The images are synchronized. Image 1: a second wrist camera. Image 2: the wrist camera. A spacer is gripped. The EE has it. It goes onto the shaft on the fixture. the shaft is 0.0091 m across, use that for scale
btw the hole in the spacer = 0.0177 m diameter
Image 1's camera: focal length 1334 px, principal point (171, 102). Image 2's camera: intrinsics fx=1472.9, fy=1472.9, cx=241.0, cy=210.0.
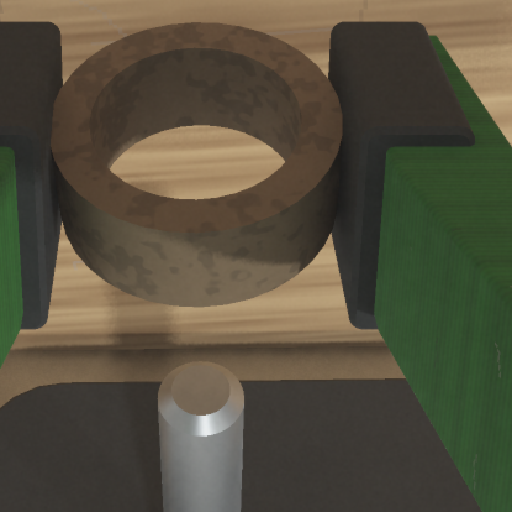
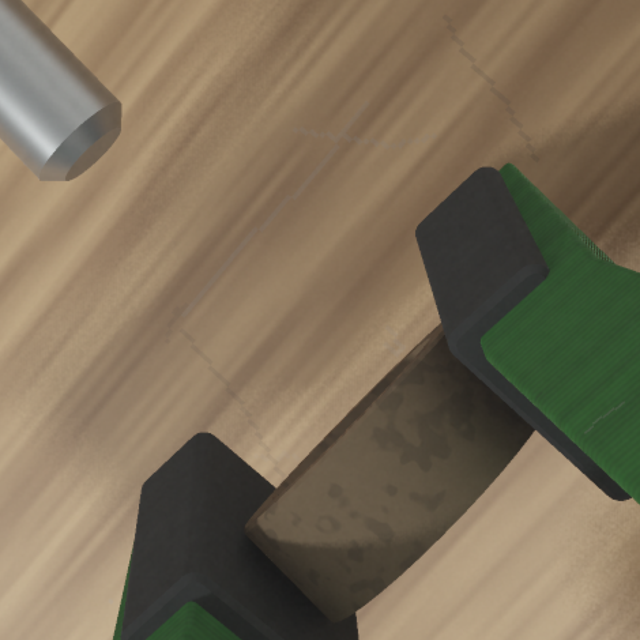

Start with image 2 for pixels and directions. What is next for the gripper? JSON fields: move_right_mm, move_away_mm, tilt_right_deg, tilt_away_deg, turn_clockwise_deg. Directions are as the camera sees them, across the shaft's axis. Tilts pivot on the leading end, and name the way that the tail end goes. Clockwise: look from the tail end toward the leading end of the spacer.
{"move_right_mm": -0.2, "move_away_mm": -0.6, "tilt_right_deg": -1, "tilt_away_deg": 0, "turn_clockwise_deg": 0}
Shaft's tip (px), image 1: (200, 389)
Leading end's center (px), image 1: (198, 196)
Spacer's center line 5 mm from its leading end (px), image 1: (196, 158)
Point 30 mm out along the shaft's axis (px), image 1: (198, 198)
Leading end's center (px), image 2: (351, 418)
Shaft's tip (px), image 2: (93, 154)
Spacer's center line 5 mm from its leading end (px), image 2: (396, 463)
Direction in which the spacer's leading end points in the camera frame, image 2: [-0.71, -0.70, 0.11]
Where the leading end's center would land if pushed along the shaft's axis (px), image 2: (96, 153)
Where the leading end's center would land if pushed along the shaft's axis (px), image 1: (200, 384)
